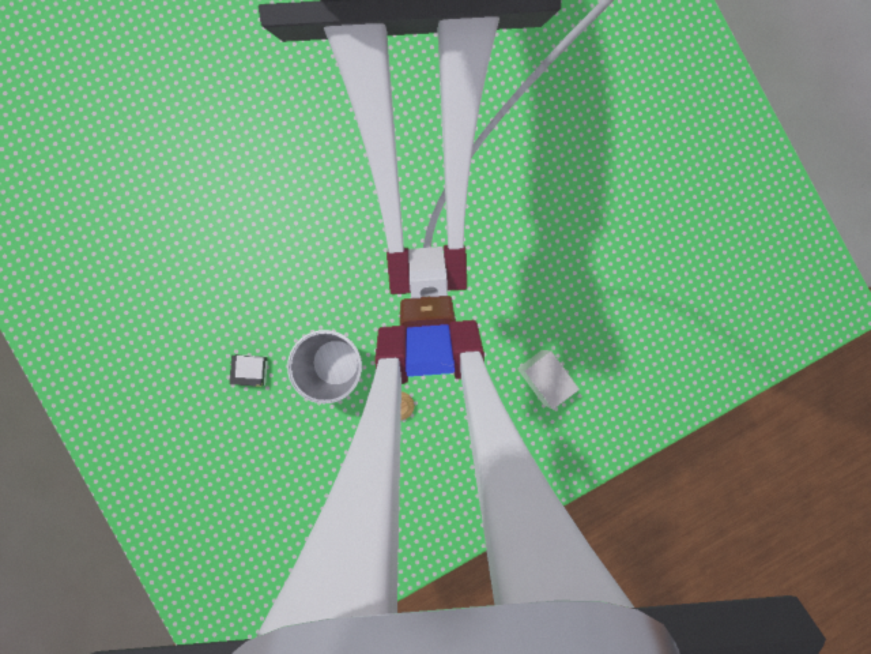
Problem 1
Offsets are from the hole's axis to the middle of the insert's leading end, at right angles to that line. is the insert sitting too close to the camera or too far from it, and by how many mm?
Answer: too close to the camera, 4.5 mm
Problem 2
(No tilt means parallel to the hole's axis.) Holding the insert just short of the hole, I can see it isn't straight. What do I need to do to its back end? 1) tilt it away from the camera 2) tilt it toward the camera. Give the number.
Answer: 1
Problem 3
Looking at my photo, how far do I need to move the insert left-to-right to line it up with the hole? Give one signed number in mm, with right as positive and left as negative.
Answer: +1.1 mm
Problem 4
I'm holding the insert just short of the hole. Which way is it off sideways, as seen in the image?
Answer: Left.
